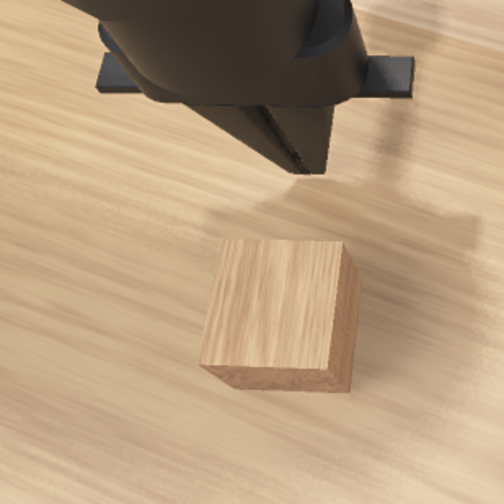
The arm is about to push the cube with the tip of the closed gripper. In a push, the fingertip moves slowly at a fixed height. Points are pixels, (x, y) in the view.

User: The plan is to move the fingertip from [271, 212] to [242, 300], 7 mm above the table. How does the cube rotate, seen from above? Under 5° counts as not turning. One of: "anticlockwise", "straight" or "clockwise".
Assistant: anticlockwise
